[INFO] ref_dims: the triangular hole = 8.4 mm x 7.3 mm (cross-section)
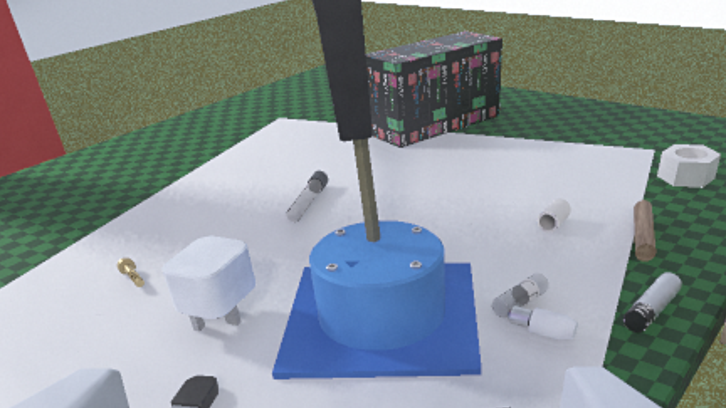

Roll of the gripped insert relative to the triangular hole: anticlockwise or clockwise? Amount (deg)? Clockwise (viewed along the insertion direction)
Can't tell exactly from this view: probably between 19° clockwise and 35° anticlockwise. A closer look or another angle would help.
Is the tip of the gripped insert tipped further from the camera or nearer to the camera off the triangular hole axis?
nearer
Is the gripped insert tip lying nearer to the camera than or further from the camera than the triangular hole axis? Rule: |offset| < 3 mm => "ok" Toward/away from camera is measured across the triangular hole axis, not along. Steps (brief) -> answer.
Tip at (374, 241), triangular hole at (352, 263)
Gap along the axis ≈ 2.3 mm
Pushed straight in, it lands at (374, 244)
Its miss has a component of 16.5 px further from the camera
Scale that way ≈ 0.88 px/mm
Offset = 16.5 / 0.88 = 18.8 mm
=> further
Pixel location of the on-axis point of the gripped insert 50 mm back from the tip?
(361, 148)
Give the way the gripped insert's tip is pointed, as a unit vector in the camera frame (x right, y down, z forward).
[0.11, 0.90, 0.41]
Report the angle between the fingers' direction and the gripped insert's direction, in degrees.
0°
